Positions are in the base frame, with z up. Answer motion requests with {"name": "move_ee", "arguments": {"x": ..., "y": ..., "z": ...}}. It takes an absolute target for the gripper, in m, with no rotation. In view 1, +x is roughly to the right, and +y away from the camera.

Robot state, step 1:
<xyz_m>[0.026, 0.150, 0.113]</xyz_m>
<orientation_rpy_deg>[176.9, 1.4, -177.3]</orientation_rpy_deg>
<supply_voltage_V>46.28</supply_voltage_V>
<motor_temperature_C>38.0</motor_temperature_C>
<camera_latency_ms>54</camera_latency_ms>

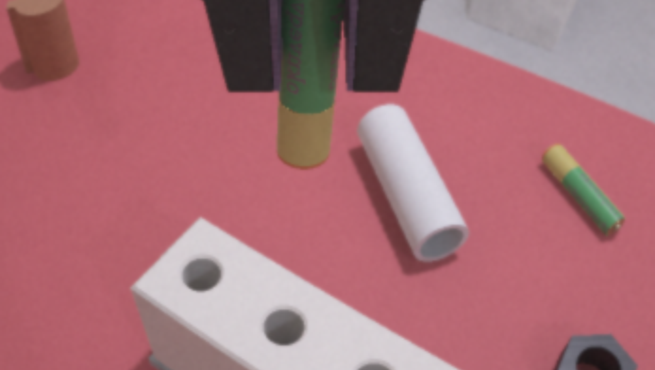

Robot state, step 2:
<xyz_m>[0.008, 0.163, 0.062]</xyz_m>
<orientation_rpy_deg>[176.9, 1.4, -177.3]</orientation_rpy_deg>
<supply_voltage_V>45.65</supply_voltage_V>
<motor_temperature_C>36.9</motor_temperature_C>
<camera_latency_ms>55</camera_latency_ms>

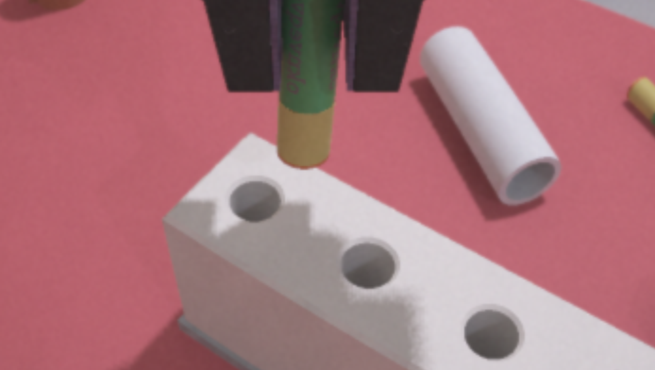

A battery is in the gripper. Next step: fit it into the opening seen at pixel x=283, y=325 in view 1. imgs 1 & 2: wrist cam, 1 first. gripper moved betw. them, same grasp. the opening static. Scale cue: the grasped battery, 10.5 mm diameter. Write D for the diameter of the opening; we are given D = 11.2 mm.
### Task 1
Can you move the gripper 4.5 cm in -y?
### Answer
{"name": "move_ee", "arguments": {"x": 0.008, "y": 0.118, "z": 0.062}}
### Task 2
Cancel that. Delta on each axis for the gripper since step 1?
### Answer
[-0.018, 0.013, -0.051]
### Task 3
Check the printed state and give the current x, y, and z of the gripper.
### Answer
[0.008, 0.163, 0.062]
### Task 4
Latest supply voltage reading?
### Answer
45.65 V
